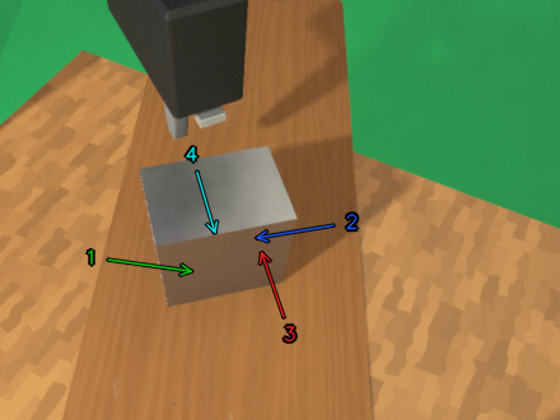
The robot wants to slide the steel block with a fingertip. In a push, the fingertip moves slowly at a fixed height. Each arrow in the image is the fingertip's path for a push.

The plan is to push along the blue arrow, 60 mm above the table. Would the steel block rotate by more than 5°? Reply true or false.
true
